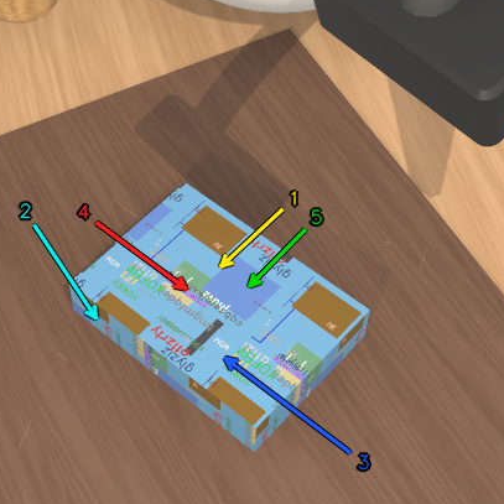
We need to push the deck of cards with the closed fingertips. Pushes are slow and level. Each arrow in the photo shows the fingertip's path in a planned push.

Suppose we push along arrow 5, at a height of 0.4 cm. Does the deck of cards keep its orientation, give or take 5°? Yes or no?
Yes
